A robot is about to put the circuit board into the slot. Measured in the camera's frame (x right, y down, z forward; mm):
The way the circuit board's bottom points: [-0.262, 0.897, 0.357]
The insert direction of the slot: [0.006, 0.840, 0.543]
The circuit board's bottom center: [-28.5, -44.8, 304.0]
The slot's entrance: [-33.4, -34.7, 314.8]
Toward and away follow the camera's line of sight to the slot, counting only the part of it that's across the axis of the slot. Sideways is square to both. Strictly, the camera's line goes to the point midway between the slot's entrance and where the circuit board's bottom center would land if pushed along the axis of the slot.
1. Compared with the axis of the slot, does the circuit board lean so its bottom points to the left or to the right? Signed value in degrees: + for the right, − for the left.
-17

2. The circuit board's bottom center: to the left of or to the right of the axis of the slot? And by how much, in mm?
4.6 mm right

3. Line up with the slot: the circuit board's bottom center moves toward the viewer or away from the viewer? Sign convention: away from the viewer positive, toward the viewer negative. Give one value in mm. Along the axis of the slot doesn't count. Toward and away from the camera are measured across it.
4.1

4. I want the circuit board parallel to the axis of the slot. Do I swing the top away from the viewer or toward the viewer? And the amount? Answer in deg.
9° toward
